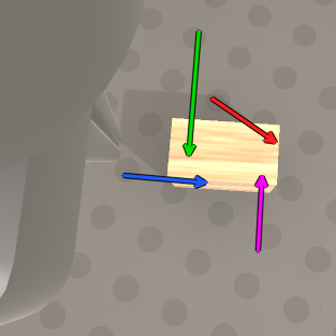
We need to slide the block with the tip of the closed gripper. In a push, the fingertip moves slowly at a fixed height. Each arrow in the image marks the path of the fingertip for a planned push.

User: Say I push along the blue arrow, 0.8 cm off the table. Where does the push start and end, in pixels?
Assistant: From (124, 175) to (204, 182)

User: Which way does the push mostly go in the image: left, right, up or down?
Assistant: right

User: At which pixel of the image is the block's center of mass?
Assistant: (223, 157)

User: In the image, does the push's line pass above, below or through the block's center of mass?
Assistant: Below it

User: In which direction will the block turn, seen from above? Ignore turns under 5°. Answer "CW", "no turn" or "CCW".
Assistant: CCW
